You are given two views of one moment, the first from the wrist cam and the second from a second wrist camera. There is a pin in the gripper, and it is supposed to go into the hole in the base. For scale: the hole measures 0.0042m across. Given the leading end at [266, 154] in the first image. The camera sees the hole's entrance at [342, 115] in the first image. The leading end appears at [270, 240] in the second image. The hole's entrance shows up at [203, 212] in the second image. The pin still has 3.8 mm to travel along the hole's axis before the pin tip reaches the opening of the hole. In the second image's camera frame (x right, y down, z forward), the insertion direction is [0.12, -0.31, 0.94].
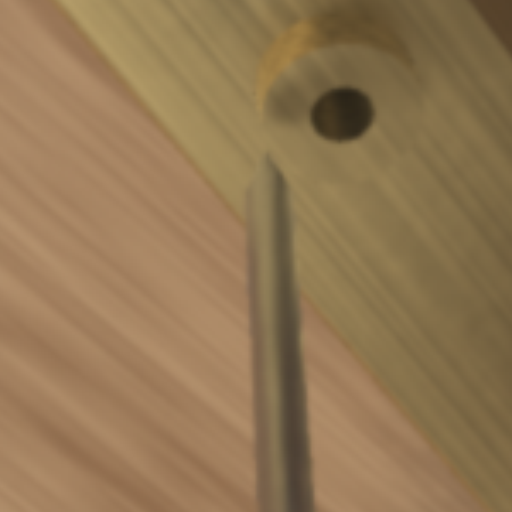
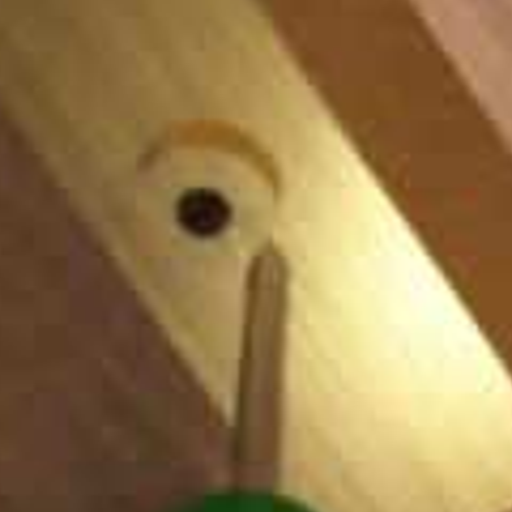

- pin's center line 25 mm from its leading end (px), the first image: [280, 413]
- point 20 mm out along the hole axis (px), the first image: [383, 296]
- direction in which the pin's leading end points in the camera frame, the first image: [-0.05, -0.49, 0.87]
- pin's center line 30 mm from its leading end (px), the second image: [255, 472]
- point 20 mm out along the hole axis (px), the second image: [166, 359]
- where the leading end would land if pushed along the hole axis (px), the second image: [275, 214]
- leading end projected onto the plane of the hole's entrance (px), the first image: [260, 122]
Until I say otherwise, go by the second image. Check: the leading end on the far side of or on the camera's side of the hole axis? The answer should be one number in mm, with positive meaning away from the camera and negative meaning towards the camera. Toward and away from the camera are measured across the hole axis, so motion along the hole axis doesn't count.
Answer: -1
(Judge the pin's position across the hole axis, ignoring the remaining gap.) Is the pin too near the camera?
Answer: Yes
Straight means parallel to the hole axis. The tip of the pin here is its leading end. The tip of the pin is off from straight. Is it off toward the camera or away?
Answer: away
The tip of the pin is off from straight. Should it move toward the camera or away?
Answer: toward
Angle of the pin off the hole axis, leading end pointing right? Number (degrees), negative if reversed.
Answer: -3
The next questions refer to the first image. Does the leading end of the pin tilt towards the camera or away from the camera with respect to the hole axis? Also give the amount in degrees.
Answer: towards, 1°
